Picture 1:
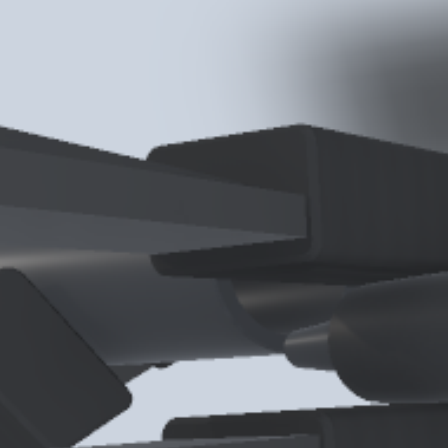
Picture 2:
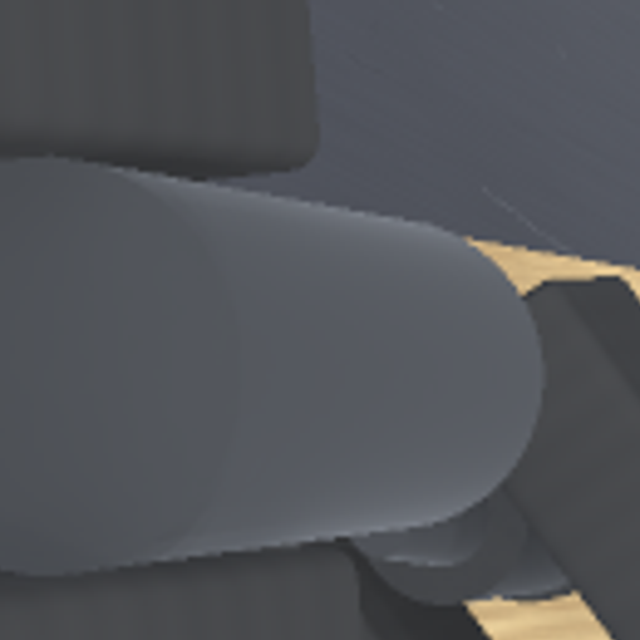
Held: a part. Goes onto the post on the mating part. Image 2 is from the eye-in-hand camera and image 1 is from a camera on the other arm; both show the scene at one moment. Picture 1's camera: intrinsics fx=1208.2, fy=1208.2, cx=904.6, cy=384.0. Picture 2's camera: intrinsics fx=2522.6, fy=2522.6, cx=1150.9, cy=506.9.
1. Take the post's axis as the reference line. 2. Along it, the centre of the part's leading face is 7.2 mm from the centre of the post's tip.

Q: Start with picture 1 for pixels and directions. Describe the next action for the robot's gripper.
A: Shift the part 8.0 mm down in the image and 5.9 mm closer to the camera. Then guide it straight on.
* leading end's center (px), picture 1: (289, 270)
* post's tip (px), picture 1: (300, 349)
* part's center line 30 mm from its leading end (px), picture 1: (107, 289)
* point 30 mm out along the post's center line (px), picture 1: (105, 363)
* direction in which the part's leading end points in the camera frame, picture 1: [0.91, -0.03, -0.42]
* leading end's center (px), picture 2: (395, 374)
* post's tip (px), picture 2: (378, 527)
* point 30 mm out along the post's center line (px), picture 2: (134, 562)
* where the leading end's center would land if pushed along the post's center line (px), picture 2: (441, 374)
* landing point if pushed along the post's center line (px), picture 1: (339, 264)
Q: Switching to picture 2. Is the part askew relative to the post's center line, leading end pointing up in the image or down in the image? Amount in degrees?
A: 0°
